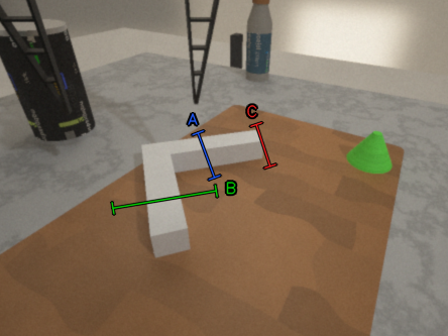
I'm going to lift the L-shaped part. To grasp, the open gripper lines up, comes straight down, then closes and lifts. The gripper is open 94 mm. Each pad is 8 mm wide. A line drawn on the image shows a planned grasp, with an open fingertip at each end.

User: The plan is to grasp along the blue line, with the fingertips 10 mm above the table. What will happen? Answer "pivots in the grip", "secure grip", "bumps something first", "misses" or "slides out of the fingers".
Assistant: secure grip
